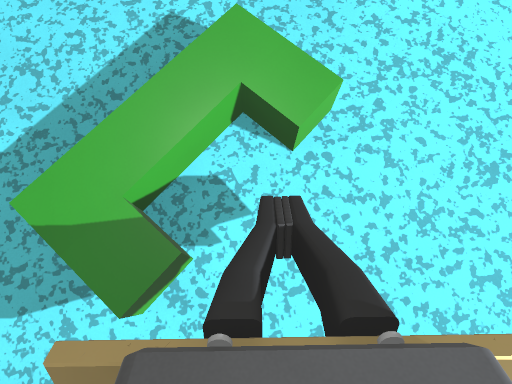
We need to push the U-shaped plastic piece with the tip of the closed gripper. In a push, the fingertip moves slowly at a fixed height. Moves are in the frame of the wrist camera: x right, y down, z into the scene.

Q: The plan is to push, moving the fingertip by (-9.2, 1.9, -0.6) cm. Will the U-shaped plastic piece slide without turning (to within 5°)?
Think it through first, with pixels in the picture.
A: The push goes from (280, 212) to (20, 267).
In the picture, it goes mostly left.
The center of mass is at (183, 142). Projected to the push's height, it's at (180, 136).
The push's line passes below the center of mass.
Pushing left, below the center of mass, turns it clockwise.
Answer: No.

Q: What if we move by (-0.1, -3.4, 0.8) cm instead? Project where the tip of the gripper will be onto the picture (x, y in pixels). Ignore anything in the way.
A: (276, 126)
